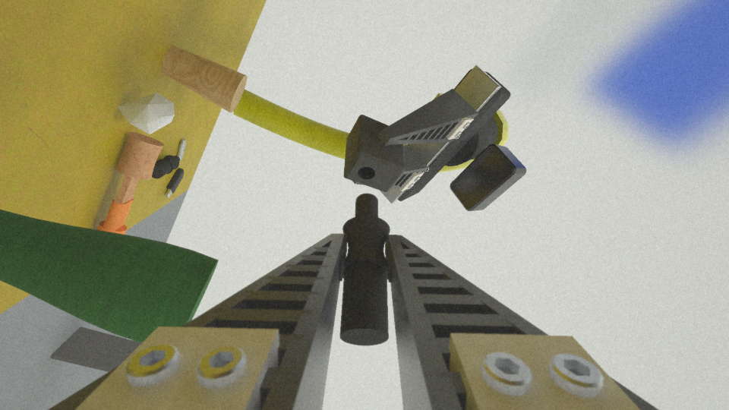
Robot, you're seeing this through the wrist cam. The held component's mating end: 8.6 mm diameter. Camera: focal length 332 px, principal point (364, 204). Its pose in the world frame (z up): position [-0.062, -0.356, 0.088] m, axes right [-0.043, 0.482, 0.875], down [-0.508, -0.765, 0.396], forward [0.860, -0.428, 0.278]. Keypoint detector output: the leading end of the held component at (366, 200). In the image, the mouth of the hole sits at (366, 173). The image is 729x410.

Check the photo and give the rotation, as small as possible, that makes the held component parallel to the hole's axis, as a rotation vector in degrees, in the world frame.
[0, 0, 0]
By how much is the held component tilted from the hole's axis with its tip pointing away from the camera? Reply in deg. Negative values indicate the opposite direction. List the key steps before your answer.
Tip at (366, 200)
50 mm back along its center line: (364, 333)
If it were straight, that would be at (364, 333)
The difference has a component of 0.0 px further from the camera
At about 1.28 px/mm, that's 0.0 / 1.28 = 0.0 mm
Its rear end leans asin(0.0 / 50) = 0° that way
=> 0
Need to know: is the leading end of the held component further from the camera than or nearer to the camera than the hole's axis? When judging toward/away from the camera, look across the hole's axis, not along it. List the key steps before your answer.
Tip at (366, 200), hole at (366, 173)
Gap along the axis ≈ 44.3 mm
Pushed straight in, it lands at (368, 129)
Its miss has a component of 43.5 px nearer to the camera
Scale that way ≈ 1.54 px/mm
Offset = 43.5 / 1.54 = 28.2 mm
=> Nearer
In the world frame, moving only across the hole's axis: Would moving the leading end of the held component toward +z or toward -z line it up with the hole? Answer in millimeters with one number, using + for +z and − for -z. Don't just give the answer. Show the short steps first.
Move to the right ≈ -0.5 mm, along [-0.06, 0.47, 0.88]
Move further from the camera ≈ 28.2 mm, along [0.32, -0.83, 0.46]
z: -0.5 × 0.88 + 28.2 × 0.46 = 12.5 mm
=> 12.5
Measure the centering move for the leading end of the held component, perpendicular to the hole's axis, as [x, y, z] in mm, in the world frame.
[9.0, -23.6, 12.6]
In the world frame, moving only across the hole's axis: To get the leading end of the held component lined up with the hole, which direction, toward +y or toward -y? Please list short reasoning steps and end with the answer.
Move to the right ≈ -0.5 mm, along [-0.06, 0.47, 0.88]
Move further from the camera ≈ 28.2 mm, along [0.32, -0.83, 0.46]
y: -0.5 × 0.47 + 28.2 × -0.83 = -23.6 mm
=> -y
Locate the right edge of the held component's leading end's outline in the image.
(377, 200)
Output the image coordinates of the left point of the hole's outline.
(357, 173)
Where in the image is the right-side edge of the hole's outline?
(375, 173)
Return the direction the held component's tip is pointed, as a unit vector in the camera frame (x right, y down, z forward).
[0.02, -0.76, 0.65]
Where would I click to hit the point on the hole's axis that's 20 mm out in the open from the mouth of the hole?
(365, 201)
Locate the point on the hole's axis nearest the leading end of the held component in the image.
(364, 242)
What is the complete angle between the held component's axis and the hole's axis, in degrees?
0°
